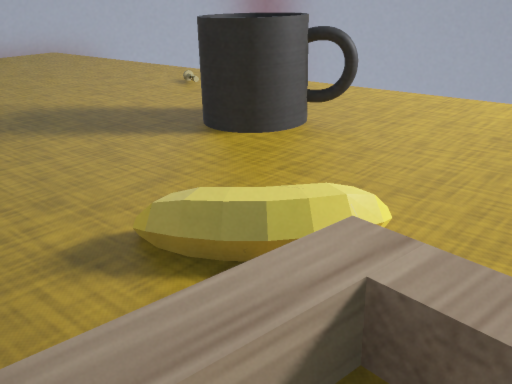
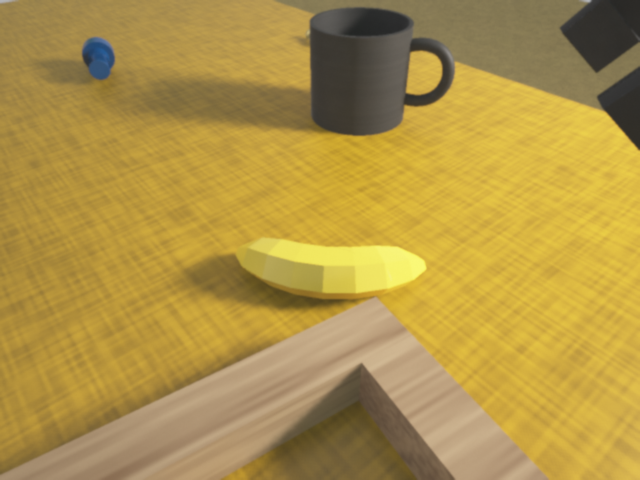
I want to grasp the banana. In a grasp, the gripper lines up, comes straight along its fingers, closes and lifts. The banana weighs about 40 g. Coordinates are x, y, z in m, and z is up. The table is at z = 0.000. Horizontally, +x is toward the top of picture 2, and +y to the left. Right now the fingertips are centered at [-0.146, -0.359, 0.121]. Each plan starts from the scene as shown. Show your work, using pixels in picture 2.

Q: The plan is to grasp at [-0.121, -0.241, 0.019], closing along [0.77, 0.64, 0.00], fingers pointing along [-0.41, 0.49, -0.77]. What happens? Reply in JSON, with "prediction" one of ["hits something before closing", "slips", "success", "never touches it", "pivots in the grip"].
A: Open fingertips: [247, 229] and [314, 287]
Their height above the table: 0.019 m
Way in: a finger hits the banana at [346, 264].
Answer: {"prediction": "hits something before closing"}

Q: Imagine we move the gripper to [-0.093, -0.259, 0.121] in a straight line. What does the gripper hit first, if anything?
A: Path of the gripper's tip: [596, 83] to [309, 37]
Height above the table: 0.121 m to 0.121 m
Nothing is in the way.
Answer: Nothing

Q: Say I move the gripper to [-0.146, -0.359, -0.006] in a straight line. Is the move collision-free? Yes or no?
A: Path of the gripper's tip: [596, 83] to [506, 322]
Height above the table: 0.121 m to -0.006 m
After 0.115 m, a finger hits the table at [535, 381].
Answer: No
